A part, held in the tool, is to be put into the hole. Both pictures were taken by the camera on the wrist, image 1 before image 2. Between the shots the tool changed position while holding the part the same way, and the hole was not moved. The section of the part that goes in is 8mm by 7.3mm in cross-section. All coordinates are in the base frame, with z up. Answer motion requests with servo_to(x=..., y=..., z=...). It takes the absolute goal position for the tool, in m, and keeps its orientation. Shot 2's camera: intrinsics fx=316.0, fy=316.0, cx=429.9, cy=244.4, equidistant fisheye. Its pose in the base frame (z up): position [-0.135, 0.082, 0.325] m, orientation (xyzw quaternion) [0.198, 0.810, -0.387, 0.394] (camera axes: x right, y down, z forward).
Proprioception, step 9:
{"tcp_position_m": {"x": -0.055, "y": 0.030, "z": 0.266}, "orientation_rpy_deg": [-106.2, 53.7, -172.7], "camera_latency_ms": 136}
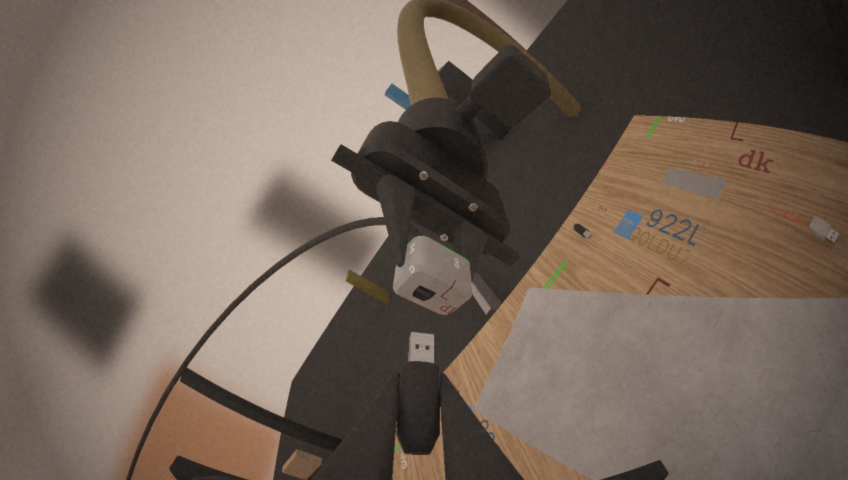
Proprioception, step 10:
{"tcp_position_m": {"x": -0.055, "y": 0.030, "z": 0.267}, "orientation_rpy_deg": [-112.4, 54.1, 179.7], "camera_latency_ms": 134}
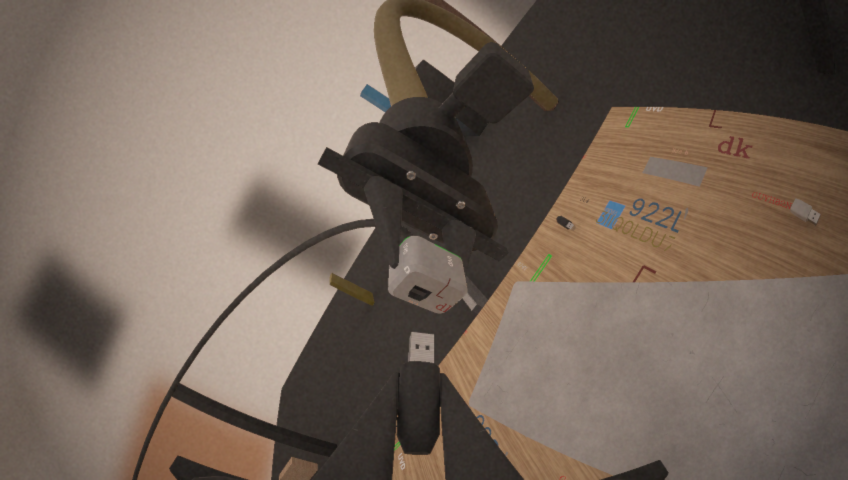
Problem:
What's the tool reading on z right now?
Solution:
0.267 m

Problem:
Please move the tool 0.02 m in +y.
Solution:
servo_to(x=-0.055, y=0.050, z=0.267)

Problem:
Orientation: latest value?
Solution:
[-112.4, 54.1, 179.7]
